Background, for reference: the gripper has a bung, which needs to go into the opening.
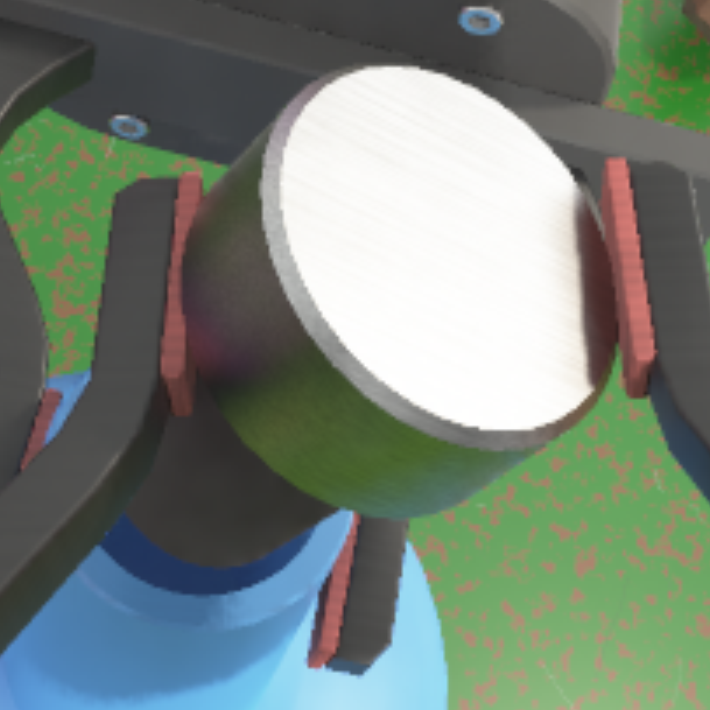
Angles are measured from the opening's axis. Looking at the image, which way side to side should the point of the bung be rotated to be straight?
Right

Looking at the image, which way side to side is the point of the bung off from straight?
Left

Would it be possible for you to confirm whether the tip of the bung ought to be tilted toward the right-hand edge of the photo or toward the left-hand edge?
It ought to be tilted toward the right-hand edge.
